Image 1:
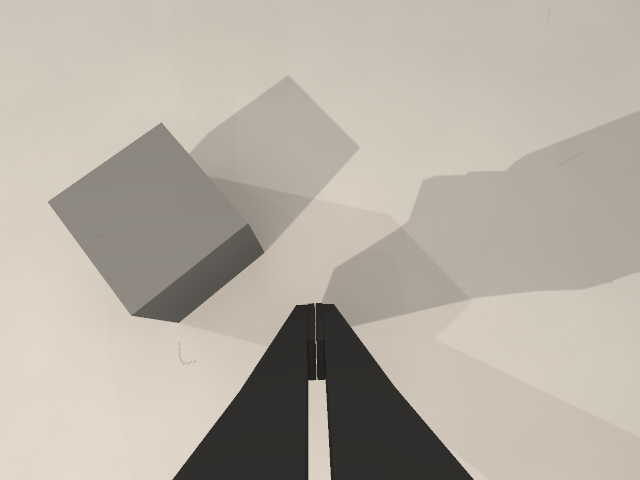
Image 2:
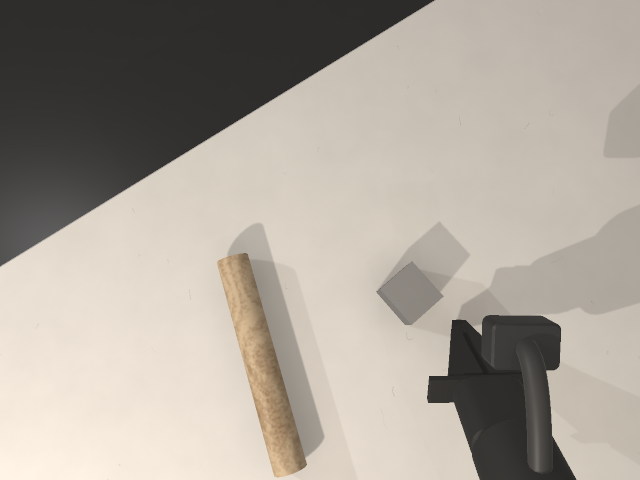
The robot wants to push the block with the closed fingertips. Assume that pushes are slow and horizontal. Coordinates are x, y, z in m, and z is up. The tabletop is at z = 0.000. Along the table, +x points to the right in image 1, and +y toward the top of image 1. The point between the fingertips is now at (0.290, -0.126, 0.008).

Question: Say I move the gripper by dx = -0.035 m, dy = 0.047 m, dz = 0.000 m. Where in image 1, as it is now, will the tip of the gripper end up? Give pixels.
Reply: (221, 193)

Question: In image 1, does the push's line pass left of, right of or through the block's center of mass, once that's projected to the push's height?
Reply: Right of it

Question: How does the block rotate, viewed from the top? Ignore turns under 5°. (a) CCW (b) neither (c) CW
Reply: a
